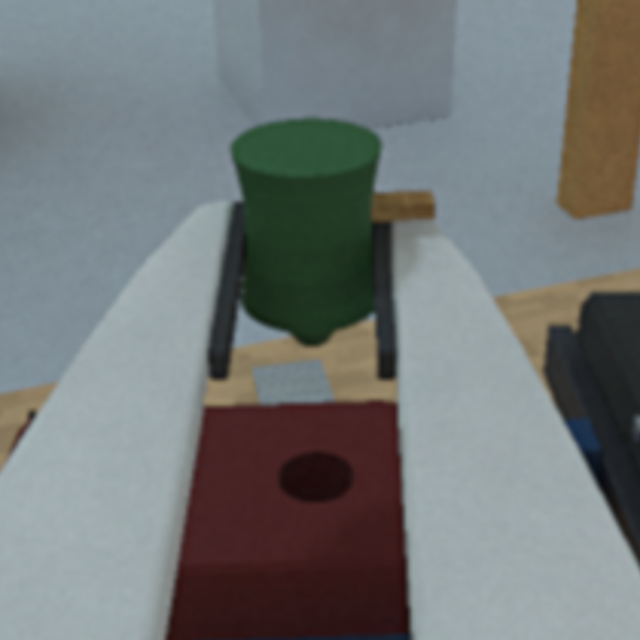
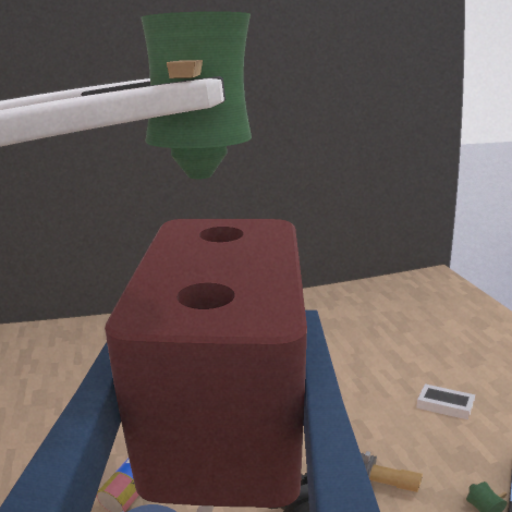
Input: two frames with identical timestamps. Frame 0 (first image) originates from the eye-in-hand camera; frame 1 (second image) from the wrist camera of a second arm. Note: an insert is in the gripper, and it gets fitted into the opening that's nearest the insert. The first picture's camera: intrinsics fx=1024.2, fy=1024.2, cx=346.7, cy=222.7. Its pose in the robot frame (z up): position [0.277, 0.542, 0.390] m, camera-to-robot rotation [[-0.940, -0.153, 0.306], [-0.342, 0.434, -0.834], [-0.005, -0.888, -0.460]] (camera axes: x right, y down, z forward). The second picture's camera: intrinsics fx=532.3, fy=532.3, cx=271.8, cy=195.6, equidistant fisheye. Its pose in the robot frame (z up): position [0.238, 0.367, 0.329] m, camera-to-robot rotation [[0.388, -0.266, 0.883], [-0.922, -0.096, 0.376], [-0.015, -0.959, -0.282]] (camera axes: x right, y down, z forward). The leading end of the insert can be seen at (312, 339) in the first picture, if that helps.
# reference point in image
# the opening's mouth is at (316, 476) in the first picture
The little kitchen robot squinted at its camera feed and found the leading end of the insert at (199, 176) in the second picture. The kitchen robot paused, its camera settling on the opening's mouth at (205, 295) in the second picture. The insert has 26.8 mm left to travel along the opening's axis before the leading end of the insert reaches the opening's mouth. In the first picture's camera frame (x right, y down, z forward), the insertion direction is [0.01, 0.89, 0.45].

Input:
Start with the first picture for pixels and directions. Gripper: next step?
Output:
It's lined up and straight, so guide it straight in.
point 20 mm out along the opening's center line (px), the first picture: (313, 375)
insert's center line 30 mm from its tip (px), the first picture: (306, 158)
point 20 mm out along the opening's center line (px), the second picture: (201, 208)
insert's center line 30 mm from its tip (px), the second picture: (195, 25)
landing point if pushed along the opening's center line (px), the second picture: (205, 295)
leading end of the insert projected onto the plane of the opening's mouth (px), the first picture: (316, 476)
